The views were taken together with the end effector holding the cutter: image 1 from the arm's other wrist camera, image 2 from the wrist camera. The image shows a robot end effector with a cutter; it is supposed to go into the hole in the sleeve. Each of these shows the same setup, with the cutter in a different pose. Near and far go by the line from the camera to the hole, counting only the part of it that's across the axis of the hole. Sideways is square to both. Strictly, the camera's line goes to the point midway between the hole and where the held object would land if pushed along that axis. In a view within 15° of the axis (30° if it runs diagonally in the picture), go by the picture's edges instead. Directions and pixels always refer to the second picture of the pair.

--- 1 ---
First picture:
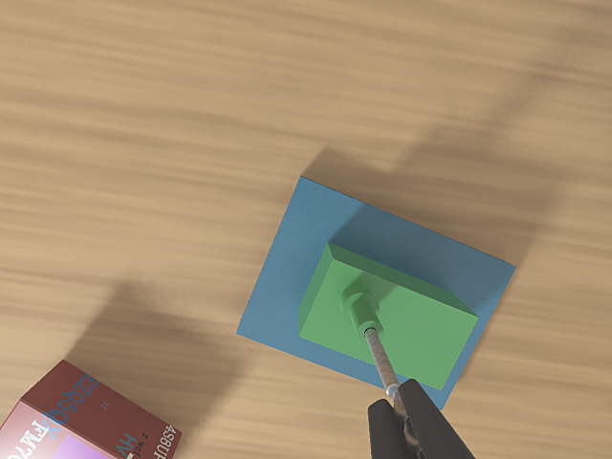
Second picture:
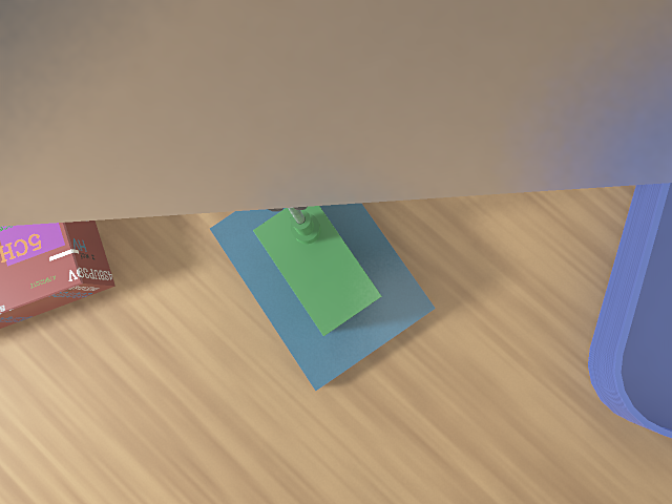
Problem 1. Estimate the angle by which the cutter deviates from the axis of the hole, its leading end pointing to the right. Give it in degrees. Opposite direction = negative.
0
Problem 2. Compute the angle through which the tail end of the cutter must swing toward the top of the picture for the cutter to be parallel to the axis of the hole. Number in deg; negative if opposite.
0
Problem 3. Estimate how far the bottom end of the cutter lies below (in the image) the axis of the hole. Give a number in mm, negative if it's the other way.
0.0

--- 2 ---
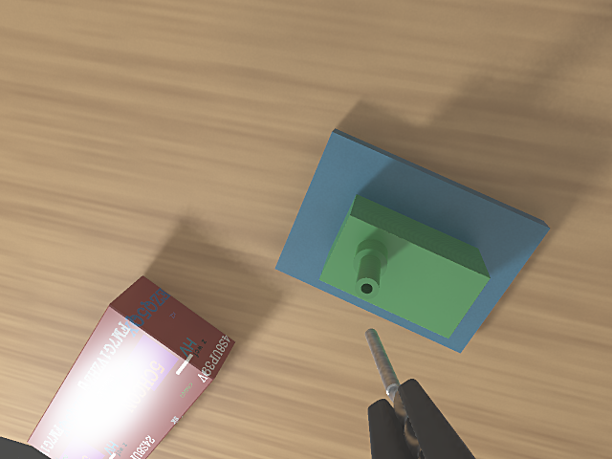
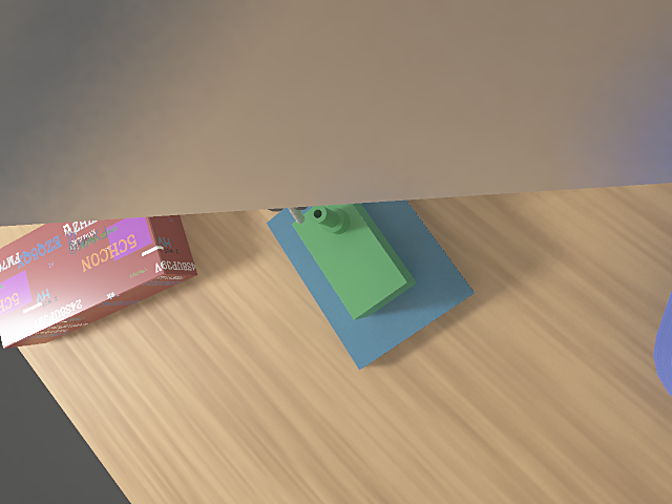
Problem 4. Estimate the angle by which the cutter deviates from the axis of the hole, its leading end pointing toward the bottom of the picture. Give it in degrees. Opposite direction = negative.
8
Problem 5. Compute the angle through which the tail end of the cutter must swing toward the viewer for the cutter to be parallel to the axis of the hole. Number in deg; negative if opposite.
-15
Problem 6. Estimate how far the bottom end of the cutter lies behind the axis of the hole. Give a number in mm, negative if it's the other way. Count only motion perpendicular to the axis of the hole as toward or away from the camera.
-1.5

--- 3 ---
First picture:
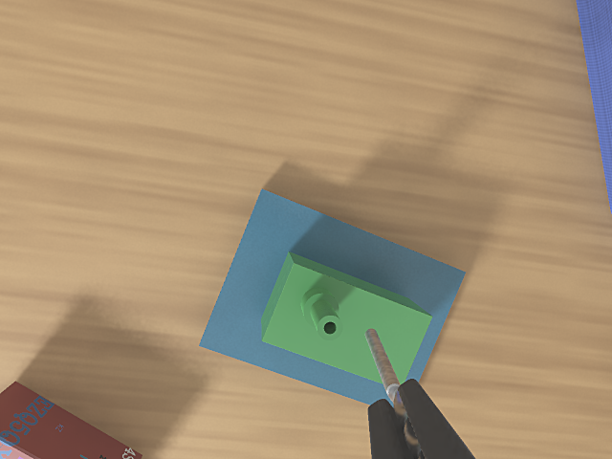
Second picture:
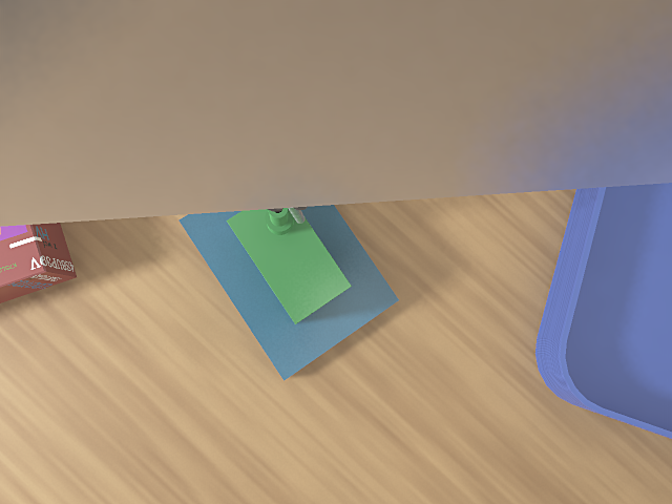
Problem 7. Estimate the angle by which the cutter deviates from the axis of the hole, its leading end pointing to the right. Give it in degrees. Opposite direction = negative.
7
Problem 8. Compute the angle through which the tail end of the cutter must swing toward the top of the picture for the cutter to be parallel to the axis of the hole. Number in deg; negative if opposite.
1
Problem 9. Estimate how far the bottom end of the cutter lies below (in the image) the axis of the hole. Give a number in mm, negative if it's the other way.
5.1
